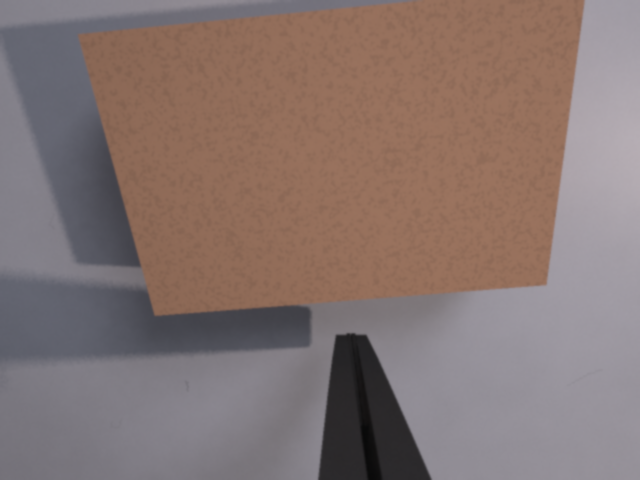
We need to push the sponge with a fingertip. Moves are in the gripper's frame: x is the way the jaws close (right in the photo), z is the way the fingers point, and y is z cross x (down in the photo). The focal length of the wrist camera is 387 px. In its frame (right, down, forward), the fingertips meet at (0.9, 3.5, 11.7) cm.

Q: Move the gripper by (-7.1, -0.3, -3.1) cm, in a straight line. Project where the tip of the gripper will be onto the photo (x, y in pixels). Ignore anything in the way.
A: (47, 429)

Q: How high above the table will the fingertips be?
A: 4.4 cm

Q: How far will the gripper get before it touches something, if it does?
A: All the way
